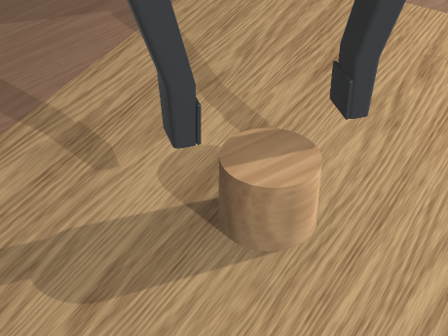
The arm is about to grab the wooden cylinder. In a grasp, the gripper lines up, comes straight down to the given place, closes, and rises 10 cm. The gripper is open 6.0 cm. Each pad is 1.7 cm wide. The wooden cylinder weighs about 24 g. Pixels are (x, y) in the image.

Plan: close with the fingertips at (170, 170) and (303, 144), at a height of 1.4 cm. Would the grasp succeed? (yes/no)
no
